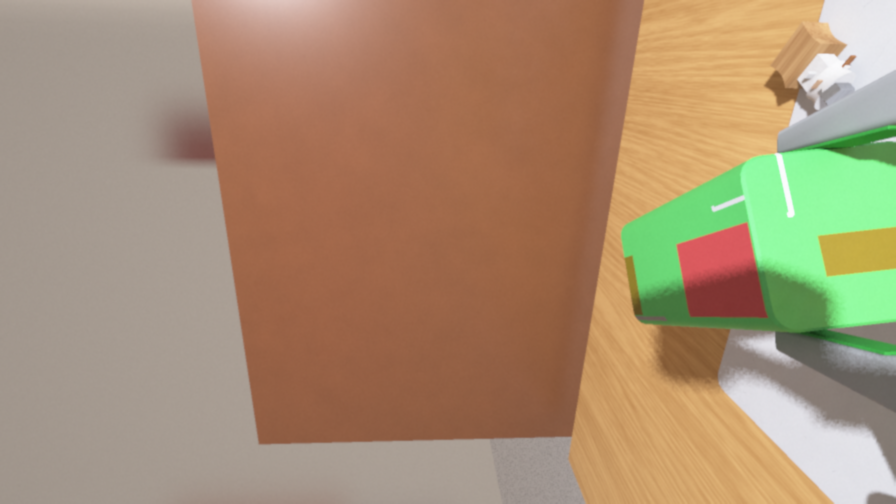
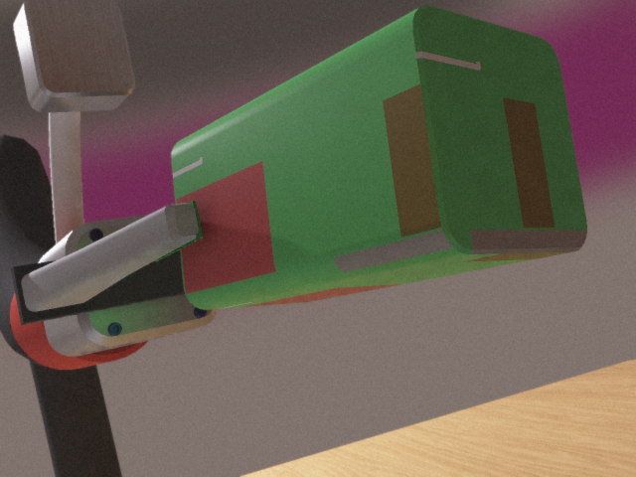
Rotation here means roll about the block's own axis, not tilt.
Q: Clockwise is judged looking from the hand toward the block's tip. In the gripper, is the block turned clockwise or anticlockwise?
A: Anticlockwise
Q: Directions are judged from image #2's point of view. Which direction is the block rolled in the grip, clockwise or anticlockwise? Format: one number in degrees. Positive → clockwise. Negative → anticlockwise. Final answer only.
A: 6
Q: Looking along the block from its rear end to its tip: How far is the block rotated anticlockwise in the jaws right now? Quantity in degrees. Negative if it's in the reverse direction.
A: 6
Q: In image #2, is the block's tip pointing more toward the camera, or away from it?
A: Toward
